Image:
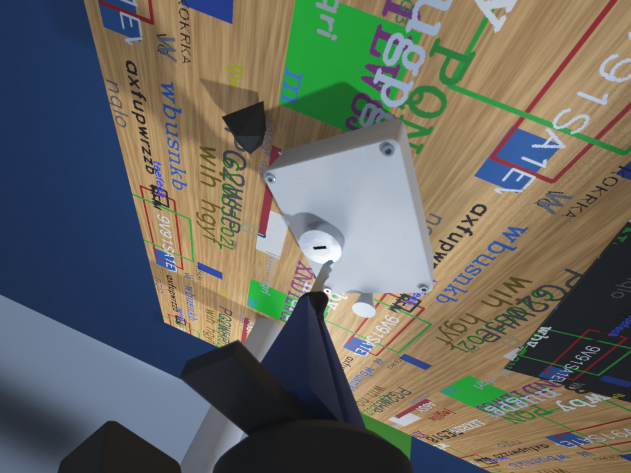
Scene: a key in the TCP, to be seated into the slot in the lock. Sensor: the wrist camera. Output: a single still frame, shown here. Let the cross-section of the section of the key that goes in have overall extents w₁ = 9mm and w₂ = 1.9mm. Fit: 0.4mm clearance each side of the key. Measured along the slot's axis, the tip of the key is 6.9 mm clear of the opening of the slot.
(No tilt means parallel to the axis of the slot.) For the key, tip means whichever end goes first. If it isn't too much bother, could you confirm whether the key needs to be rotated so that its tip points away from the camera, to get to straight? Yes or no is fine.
Yes

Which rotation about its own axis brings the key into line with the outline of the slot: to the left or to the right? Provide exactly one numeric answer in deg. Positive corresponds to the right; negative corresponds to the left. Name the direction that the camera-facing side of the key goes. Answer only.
7
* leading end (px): (331, 260)
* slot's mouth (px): (319, 247)
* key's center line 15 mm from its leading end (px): (323, 278)
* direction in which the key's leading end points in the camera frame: [0.37, -0.67, 0.64]
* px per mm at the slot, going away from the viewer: 1.0
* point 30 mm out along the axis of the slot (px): (304, 281)
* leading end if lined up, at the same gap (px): (316, 254)
